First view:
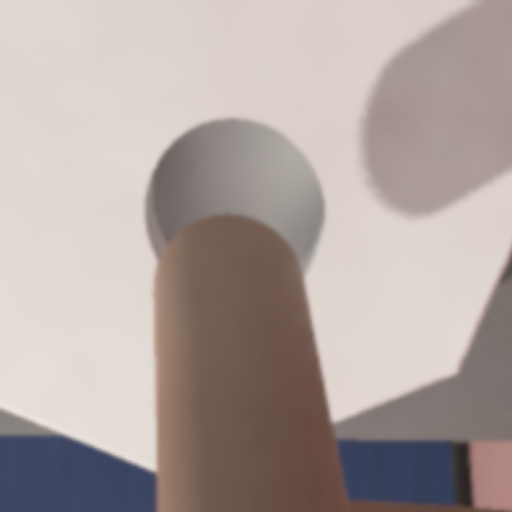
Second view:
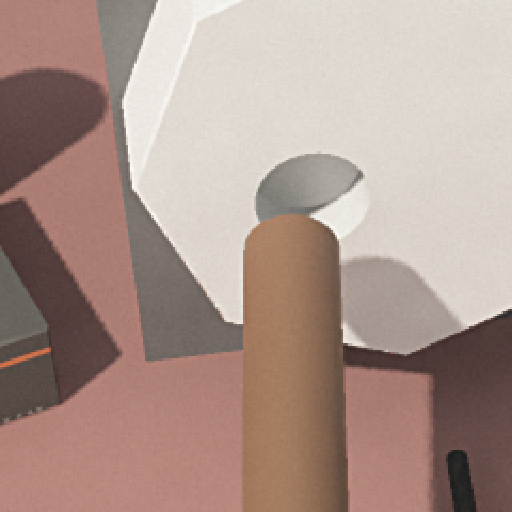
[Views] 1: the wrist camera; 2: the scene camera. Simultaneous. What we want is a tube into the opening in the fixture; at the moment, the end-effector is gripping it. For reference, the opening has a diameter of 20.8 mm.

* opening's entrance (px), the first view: (235, 216)
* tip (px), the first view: (229, 292)
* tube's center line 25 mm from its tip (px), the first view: (238, 380)
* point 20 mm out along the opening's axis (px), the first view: (227, 253)
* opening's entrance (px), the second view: (312, 200)
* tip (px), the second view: (292, 250)
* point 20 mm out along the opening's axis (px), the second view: (327, 270)
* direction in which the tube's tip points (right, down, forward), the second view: [-0.05, -0.73, 0.68]
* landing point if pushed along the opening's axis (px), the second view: (282, 203)
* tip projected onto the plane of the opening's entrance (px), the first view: (234, 265)

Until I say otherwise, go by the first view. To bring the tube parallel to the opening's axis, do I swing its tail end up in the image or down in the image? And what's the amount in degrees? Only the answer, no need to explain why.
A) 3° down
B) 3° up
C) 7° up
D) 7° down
C

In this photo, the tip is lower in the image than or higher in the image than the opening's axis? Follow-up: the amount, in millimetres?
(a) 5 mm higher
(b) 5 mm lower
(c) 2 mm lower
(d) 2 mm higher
b

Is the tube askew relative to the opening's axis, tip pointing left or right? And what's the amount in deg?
4° left
